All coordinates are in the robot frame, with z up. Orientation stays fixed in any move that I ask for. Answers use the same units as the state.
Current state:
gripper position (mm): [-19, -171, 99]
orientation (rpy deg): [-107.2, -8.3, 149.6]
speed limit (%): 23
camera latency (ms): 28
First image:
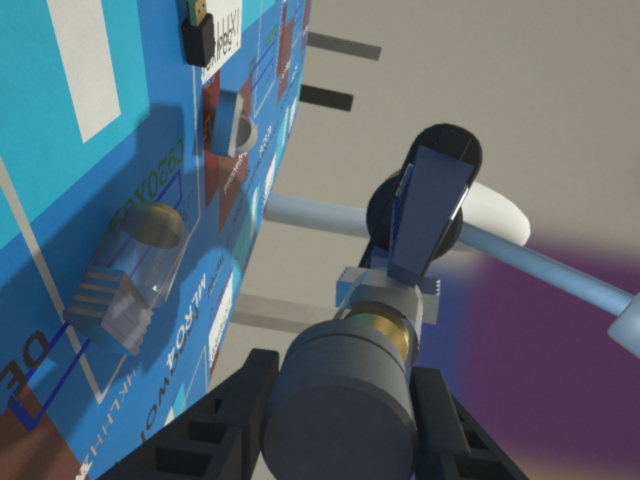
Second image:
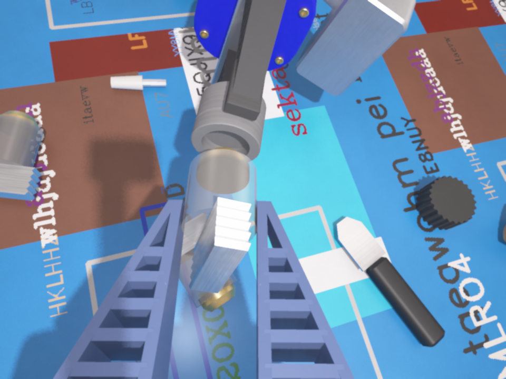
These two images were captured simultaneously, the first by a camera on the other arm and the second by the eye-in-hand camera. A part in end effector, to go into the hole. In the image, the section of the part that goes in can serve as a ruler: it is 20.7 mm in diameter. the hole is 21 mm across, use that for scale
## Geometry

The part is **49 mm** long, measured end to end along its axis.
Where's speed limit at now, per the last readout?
23%
